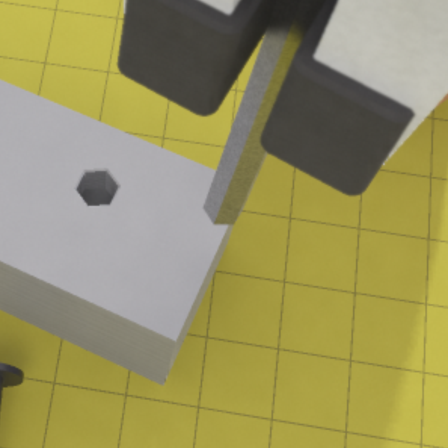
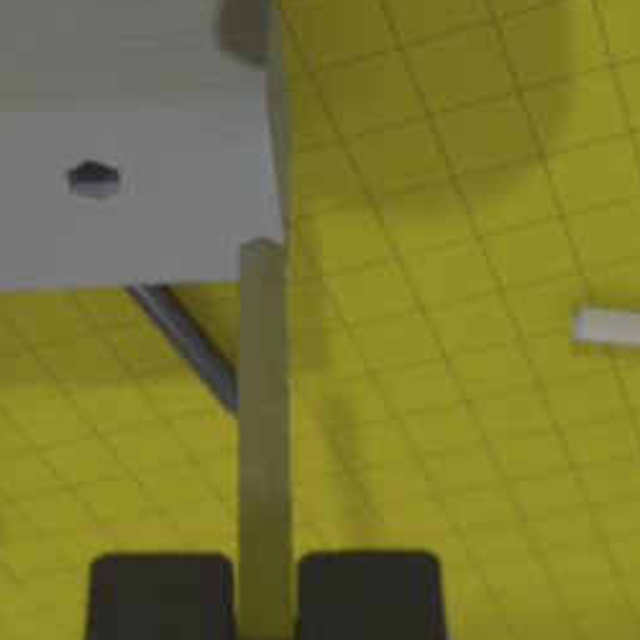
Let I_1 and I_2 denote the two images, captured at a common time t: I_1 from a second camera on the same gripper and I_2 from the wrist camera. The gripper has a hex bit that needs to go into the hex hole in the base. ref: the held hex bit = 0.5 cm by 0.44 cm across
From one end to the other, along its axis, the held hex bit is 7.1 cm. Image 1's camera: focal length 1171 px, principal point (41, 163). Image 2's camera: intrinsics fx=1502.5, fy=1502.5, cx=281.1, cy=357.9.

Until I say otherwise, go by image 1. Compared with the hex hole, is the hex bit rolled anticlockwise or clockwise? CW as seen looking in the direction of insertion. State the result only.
clockwise
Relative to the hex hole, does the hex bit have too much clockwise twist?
Yes.
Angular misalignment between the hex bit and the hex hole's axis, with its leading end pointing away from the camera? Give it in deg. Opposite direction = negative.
0
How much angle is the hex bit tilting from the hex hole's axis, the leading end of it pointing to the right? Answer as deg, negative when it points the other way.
-2
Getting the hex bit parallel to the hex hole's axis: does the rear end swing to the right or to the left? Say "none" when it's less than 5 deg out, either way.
none
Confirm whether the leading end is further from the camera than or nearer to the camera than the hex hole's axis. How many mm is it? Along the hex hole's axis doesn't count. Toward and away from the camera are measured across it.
nearer, 4.7 mm
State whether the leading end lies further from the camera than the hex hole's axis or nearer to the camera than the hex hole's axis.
nearer
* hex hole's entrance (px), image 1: (97, 187)
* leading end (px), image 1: (222, 209)
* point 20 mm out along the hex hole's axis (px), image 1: (101, 118)
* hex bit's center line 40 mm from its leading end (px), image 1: (287, 45)
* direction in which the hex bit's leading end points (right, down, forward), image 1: [-0.01, 0.42, 0.91]
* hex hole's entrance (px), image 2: (94, 183)
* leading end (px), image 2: (262, 252)
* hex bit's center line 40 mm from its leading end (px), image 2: (265, 625)
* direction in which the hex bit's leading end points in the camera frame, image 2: [-0.02, -0.77, 0.64]
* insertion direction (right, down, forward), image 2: [0.02, -0.77, 0.64]
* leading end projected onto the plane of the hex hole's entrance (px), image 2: (265, 176)
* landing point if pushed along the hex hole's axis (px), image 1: (213, 240)
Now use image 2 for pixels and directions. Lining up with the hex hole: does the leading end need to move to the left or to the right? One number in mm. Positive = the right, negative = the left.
-16.8
